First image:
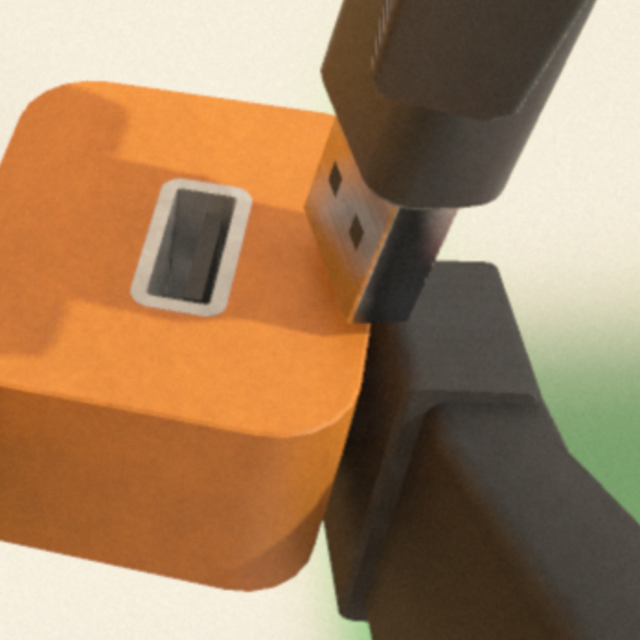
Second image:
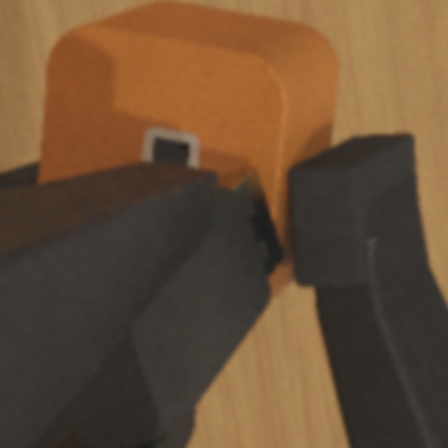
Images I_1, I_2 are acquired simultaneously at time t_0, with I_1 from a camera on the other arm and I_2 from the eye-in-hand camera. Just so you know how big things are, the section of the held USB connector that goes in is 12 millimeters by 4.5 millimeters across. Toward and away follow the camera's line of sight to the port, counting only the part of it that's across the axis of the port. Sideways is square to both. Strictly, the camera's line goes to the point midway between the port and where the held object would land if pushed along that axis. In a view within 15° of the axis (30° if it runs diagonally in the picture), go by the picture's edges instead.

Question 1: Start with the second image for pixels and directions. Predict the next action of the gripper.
Tilt the held USB connector's rear end 4° up in the image and 4° away from the camera, pivoting on its tip. Roll it 23° clockwise, as seen from its rear end. Shift the held USB connector 8.8 mm up in the image and 7.6 mm away from the camera. Then push it straight in.
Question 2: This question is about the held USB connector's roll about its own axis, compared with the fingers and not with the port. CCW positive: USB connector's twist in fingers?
+23°
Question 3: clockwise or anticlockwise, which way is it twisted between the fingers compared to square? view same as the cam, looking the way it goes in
anticlockwise
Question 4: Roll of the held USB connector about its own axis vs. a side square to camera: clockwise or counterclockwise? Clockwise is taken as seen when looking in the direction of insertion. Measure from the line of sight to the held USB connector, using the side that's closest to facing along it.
Clockwise
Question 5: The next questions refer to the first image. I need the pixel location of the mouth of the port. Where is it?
[192, 244]
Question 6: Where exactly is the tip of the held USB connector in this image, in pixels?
[353, 264]
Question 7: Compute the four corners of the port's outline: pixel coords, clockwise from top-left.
[176, 188], [237, 197], [209, 306], [145, 295]
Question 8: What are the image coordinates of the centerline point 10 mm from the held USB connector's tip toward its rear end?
[396, 155]
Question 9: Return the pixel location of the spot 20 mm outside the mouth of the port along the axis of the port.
[223, 9]
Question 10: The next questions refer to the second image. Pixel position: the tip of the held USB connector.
[253, 215]
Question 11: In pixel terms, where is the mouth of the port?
[168, 187]
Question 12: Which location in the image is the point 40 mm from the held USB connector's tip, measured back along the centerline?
[115, 370]
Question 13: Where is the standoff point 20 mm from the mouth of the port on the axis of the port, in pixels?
[78, 245]
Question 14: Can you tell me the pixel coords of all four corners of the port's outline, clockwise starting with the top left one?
[153, 135], [190, 142], [182, 238], [145, 231]
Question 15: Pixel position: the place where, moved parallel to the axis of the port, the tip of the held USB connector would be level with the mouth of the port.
[259, 211]
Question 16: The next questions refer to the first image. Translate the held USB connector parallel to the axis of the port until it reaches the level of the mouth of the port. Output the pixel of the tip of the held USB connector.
[349, 279]
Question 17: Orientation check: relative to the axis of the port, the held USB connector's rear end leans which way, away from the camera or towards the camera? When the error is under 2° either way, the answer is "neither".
neither
